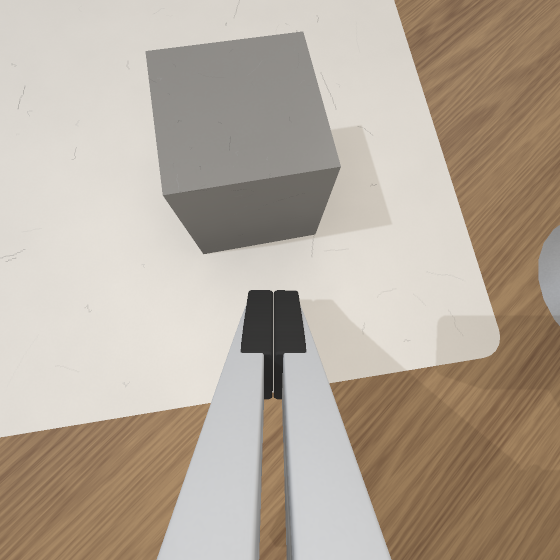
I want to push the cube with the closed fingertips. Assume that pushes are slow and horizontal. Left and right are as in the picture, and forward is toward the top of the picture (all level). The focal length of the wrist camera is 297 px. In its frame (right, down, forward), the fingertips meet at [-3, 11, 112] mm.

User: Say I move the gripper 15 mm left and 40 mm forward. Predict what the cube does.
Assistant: It slides, and turns clockwise by about 10° (seen from above).
